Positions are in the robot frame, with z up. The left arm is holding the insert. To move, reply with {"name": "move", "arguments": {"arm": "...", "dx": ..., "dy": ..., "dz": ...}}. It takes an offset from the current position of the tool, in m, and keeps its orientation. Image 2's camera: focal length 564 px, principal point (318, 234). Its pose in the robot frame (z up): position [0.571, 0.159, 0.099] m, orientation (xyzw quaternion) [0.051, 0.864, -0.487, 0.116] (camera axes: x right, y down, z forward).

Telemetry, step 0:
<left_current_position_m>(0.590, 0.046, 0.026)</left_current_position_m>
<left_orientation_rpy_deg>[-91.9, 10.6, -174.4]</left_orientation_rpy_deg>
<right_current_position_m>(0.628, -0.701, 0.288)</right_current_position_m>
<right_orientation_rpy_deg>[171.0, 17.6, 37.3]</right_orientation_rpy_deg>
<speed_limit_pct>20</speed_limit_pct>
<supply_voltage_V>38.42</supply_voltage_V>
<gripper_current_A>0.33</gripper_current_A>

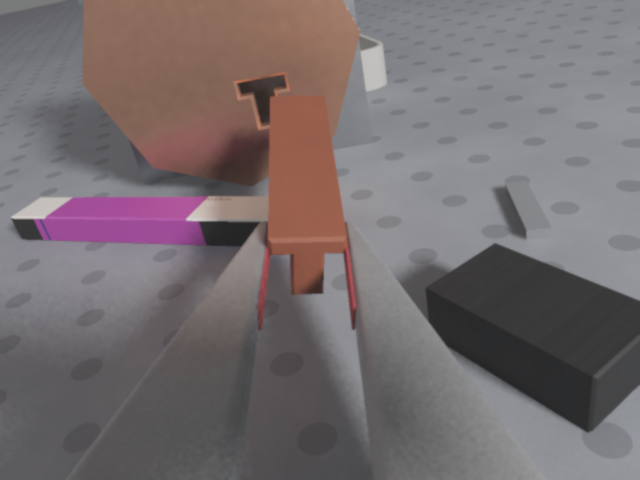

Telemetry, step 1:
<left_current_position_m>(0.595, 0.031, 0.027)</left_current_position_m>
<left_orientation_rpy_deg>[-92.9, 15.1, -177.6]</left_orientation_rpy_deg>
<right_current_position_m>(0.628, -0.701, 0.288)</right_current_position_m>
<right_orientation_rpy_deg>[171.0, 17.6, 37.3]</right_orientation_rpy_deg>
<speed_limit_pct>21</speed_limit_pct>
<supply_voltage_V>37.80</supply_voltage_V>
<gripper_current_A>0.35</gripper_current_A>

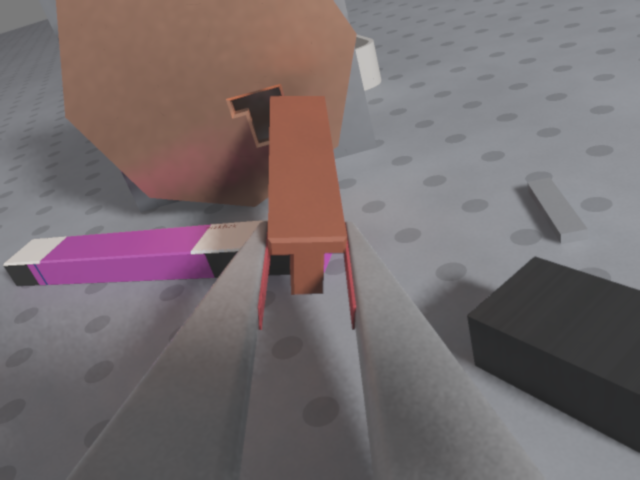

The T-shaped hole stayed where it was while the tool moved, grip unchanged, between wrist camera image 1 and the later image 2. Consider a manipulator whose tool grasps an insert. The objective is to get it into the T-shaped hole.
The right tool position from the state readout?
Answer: (0.628, -0.701, 0.288)

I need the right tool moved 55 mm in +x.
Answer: {"name": "move", "arguments": {"arm": "right", "dx": 0.055, "dy": 0.000, "dz": 0.000}}

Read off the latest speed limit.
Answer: 21%
